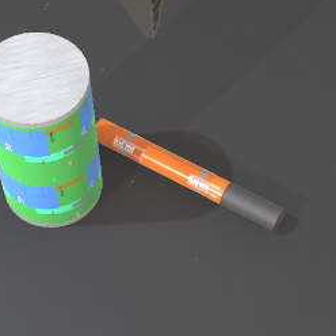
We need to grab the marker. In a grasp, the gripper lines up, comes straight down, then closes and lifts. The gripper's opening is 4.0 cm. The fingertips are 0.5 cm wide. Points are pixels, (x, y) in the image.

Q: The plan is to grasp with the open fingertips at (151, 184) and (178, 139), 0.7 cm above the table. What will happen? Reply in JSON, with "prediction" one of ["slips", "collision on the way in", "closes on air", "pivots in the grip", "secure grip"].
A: {"prediction": "secure grip"}
